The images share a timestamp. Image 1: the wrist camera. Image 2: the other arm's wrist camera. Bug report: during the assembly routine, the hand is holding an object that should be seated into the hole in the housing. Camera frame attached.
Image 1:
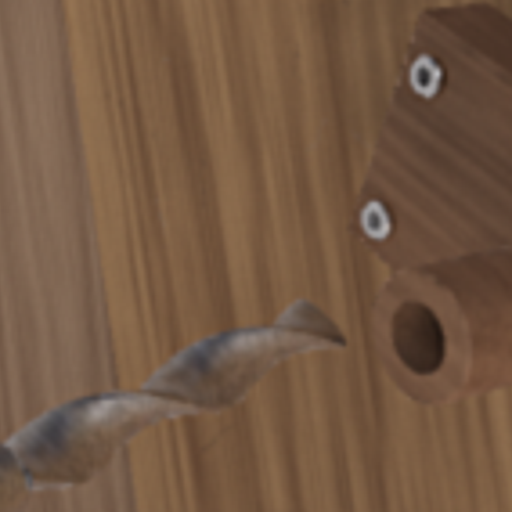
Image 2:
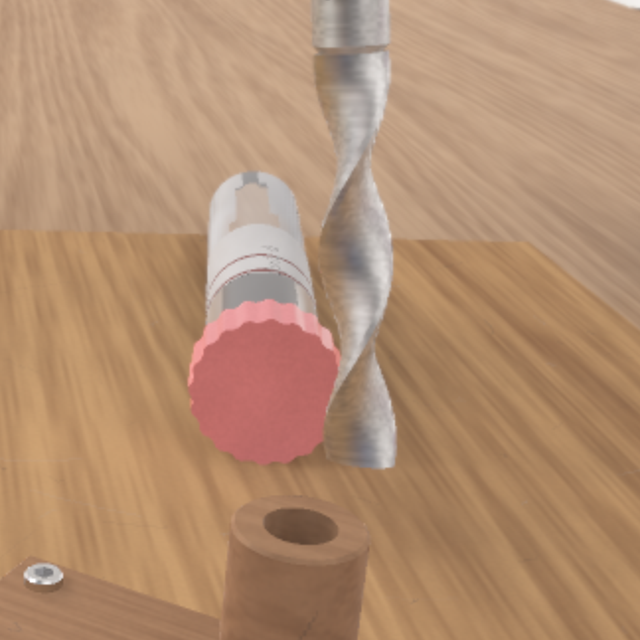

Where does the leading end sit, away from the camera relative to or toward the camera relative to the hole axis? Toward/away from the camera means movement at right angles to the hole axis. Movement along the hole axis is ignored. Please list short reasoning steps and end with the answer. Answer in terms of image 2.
Image 2: leading end at (360, 461), hole at (300, 525)
Image 1: leading end at (319, 323), hole at (417, 337)
Let g be the gap along the axis, d the offset away from image 2's camera, and s the offset to the right in image 2
s ≈ 5.0 mm
In image 2 it looks 6.8 mm out along the axis: 0.88 g + 0.47 d - 0.01 s = 6.8
In image 1 it looks -3.8 mm across the axis (down is positive): 0.86 d - 0.51 s = -3.8
Solving: g = 8.6 mm, d = -1.5 mm
Final answer: toward
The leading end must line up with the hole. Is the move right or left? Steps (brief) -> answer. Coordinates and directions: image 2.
Leading end at (360, 461), hole at (300, 525)
Gap along the axis ≈ 8.5 mm
Pushed straight in, it lands at (350, 540)
Its miss has a component of 50.8 px right
Scale that way ≈ 10.19 px/mm
Offset = 50.8 / 10.19 = 5.0 mm
Final answer: left
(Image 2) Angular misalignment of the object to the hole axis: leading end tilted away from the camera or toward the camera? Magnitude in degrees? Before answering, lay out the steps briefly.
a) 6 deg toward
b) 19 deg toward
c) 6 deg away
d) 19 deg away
If it were straight, the object would be seen about 65° from end-on
It's seen about 71° from end-on
Its rear end leans 71 - 65 = 6° away from the camera, so its leading end points toward the camera
Final answer: a
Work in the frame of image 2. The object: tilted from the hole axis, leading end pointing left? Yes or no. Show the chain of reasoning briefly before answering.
Leading end at (360, 461)
30 mm back along its center line: (353, 151)
If it were straight, that would be at (397, 159)
The difference has a component of 45.1 px left
At about 11.02 px/mm, that's 45.1 / 11.02 = 4.1 mm
Its rear end leans asin(4.1 / 30) = 8° that way, so its leading end points right
Final answer: no
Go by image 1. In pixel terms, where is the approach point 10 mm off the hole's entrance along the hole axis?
(341, 358)
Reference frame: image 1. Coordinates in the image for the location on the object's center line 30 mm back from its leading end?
(90, 434)
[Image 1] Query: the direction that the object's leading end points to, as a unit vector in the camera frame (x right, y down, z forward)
[0.78, -0.27, 0.57]
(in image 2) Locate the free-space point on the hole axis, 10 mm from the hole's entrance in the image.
(311, 434)
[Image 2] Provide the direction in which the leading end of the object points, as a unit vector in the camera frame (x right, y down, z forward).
[0.05, 0.98, 0.18]
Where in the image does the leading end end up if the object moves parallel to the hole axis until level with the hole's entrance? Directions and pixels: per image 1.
(384, 307)
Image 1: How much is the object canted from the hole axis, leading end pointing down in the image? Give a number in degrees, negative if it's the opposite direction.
-9
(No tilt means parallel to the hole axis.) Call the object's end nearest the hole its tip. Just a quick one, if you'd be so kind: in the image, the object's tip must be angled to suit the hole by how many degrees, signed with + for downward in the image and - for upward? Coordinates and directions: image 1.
+9°
